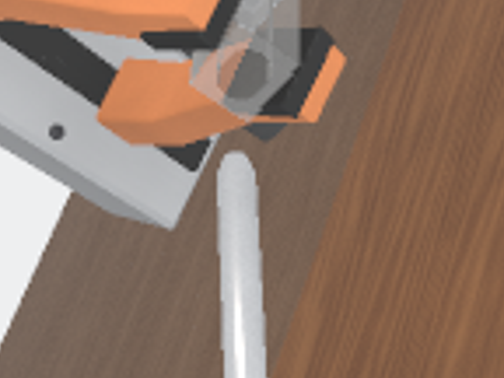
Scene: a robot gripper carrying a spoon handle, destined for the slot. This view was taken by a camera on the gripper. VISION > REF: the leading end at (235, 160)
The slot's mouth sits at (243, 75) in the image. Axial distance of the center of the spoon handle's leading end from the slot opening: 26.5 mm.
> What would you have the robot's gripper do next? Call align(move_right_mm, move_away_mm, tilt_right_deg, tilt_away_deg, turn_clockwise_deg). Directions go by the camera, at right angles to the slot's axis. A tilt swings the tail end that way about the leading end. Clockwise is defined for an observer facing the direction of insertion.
align(0.6, -1.8, -5, -21, 37)
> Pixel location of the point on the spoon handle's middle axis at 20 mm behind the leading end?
(239, 256)
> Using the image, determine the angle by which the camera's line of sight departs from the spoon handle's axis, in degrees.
58
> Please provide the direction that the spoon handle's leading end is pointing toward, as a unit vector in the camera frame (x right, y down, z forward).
[-0.05, -0.93, 0.35]
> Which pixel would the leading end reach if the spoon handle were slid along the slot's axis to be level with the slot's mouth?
(240, 82)
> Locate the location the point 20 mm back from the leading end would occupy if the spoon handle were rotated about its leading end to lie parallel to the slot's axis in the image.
(230, 231)
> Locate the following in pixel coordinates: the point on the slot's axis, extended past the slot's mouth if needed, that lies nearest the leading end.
(239, 153)
